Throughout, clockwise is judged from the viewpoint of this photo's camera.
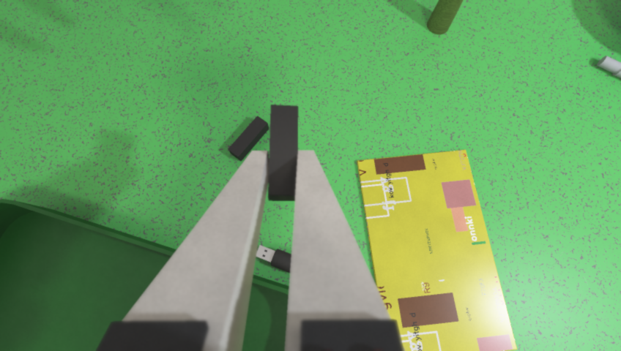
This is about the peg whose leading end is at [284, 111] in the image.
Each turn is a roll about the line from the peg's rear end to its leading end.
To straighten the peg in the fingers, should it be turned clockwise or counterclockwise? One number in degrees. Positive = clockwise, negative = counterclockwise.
-6.8
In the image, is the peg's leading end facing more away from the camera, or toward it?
Away
